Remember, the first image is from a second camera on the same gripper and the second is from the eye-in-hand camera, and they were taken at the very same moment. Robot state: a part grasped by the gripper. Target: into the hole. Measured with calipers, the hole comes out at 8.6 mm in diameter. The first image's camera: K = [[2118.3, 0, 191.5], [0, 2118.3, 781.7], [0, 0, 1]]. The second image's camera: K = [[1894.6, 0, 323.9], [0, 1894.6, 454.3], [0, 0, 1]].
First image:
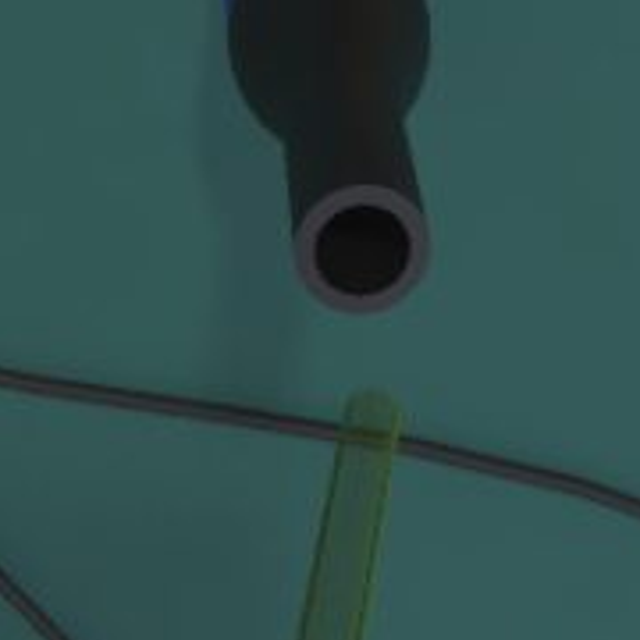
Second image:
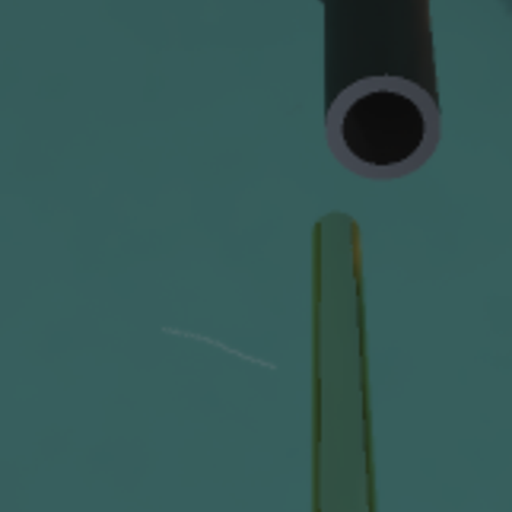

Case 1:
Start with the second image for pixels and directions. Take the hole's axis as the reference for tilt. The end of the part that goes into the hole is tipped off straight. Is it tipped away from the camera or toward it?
away

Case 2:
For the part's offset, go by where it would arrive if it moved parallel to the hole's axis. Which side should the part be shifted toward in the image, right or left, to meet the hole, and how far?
Right, 5.0 mm

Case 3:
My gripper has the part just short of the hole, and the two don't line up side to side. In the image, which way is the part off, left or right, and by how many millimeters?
Left, 5.0 mm

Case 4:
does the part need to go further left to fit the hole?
no
